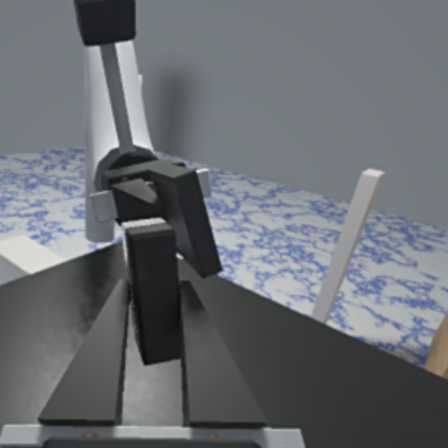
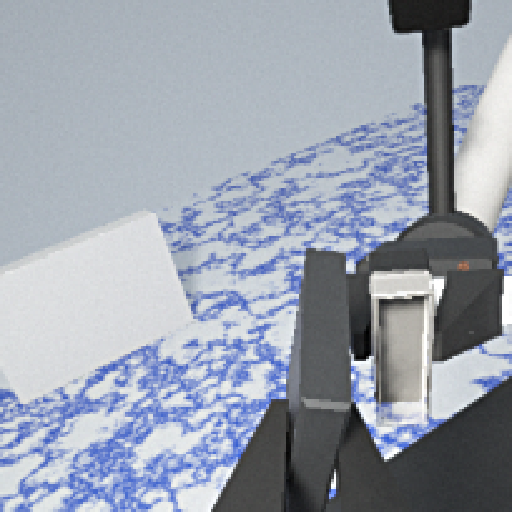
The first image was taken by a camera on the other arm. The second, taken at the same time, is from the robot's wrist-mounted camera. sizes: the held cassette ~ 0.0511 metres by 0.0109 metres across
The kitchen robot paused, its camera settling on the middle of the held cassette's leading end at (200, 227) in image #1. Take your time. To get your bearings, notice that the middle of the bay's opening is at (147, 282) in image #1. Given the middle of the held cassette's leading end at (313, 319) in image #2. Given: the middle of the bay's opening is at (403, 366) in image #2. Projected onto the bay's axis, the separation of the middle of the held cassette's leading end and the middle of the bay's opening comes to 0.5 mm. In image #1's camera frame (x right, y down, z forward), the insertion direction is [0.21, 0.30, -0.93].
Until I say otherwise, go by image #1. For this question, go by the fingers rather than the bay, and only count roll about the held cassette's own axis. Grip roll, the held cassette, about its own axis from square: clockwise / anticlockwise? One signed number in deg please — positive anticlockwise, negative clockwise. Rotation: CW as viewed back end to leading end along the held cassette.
-7

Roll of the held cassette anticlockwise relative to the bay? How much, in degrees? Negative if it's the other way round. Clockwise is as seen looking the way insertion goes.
-13

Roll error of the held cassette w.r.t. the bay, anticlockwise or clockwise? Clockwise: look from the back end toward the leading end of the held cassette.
clockwise

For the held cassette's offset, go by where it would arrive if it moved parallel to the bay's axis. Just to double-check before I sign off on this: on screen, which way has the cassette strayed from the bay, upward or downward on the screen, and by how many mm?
Upward, 25 mm
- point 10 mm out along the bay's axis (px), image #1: (143, 275)
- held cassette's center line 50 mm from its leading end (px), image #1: (172, 209)
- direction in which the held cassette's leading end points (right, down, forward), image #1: [0.21, 0.30, -0.93]
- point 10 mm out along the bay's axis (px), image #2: (406, 388)
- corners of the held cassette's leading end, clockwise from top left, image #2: (310, 249), (340, 253), (316, 377), (290, 375)
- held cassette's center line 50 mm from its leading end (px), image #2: (311, 449)
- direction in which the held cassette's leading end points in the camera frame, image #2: [0.01, -0.69, 0.73]
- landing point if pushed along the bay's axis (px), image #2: (313, 318)
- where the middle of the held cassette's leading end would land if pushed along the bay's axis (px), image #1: (201, 227)

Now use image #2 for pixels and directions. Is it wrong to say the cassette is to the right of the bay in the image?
Yes

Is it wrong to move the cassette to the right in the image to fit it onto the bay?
No
